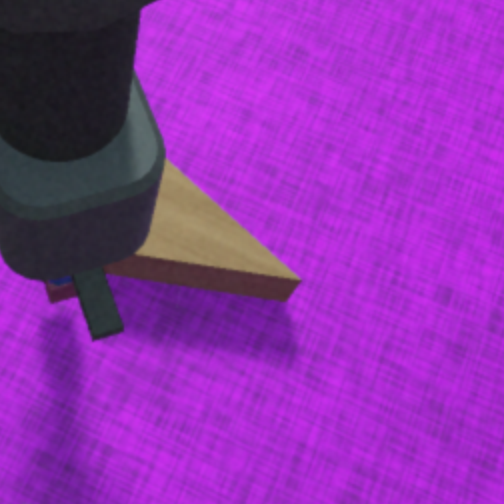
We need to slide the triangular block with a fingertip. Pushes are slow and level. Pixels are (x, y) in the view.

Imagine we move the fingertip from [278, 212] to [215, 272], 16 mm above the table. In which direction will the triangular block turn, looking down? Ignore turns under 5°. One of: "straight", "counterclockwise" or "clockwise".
clockwise
